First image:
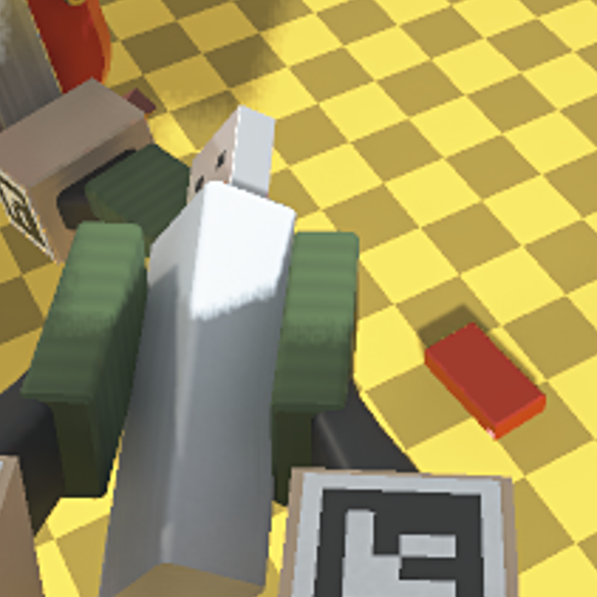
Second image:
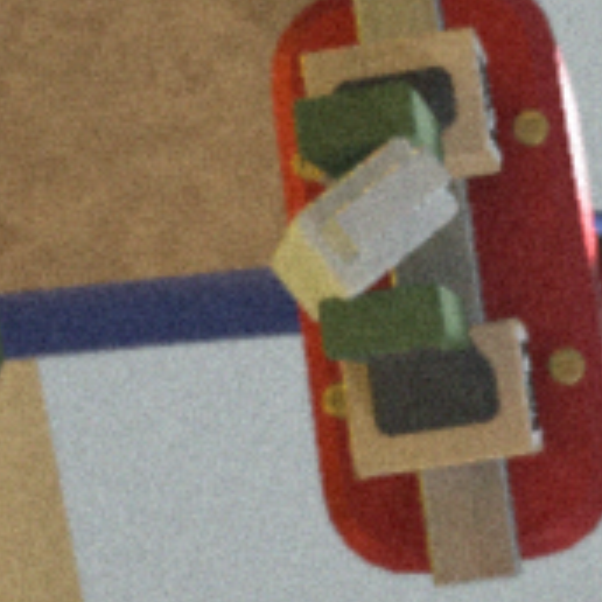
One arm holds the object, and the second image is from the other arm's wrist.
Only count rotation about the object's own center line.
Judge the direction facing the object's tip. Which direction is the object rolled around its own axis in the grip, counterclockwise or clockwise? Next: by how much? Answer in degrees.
counterclockwise, 32°
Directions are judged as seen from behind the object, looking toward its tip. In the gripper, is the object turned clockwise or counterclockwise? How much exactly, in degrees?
clockwise, 32°
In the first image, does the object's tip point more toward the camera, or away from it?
away
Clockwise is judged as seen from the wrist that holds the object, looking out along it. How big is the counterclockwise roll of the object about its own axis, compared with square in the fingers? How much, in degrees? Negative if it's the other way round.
-32
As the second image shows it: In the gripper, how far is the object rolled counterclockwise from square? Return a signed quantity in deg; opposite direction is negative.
+32
